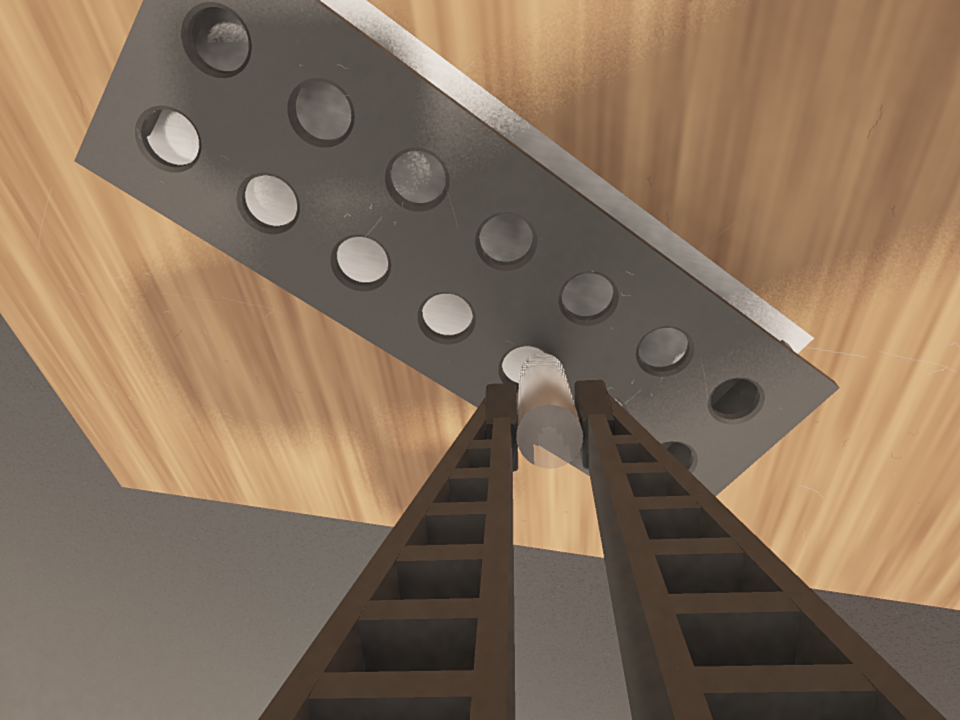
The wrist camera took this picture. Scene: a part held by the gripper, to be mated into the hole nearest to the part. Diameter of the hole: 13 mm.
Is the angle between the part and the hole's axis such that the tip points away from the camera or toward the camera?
Away
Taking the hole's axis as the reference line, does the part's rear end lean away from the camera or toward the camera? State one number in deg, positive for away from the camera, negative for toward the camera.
-20
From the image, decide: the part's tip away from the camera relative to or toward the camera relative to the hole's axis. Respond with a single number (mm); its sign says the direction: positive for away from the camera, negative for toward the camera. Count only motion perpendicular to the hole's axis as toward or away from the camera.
0
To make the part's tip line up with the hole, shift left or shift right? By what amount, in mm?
Left, 4 mm
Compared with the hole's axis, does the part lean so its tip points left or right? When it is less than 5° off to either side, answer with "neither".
neither
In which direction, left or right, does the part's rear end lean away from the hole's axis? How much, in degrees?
0°
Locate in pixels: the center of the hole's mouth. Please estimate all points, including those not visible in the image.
[526, 369]
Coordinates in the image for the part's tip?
[542, 374]
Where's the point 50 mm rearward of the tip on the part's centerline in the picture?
[547, 422]
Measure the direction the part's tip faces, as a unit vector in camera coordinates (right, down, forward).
[0.06, -0.15, 0.99]
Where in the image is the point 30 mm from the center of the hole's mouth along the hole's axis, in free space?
[529, 436]
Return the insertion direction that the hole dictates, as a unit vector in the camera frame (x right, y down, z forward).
[0.03, -0.49, 0.87]
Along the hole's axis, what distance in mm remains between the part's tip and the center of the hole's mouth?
4 mm
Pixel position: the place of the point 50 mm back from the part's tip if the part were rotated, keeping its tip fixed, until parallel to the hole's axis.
[553, 504]
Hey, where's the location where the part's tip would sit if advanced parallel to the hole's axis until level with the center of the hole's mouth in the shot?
[541, 367]
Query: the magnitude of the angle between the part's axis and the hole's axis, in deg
20°
